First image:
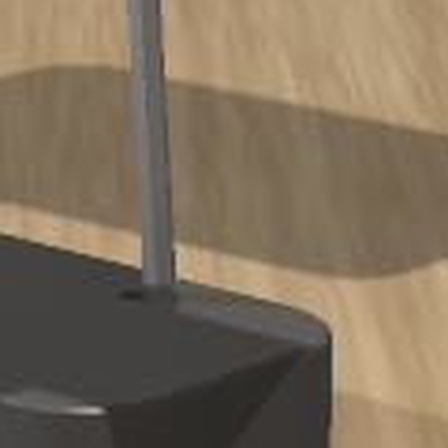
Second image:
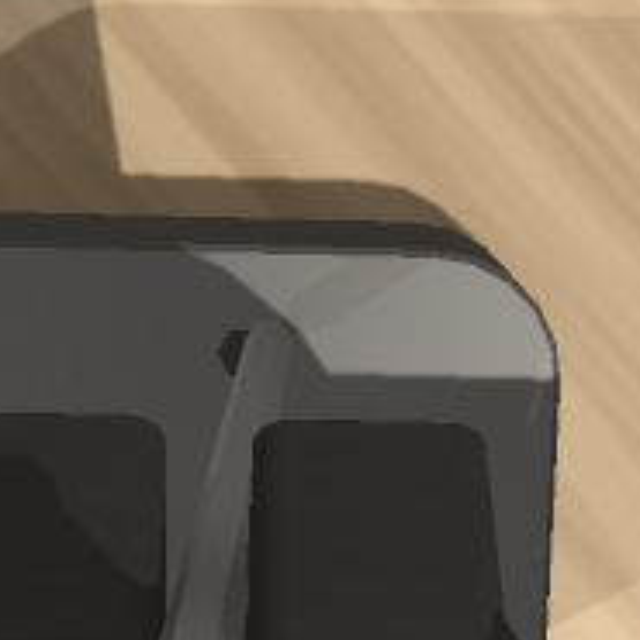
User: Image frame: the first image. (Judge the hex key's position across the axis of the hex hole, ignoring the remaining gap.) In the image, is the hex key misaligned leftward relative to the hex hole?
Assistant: No
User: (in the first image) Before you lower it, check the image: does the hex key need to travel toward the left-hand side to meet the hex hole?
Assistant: Yes
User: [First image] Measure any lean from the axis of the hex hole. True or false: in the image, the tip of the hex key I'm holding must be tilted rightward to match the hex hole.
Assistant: False
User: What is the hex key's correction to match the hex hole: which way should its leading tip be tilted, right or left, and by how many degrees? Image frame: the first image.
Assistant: Left, 3.1 degrees
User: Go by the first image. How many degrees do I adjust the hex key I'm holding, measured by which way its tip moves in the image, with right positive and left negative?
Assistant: -3.1°
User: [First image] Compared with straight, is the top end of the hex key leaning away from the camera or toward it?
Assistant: Away
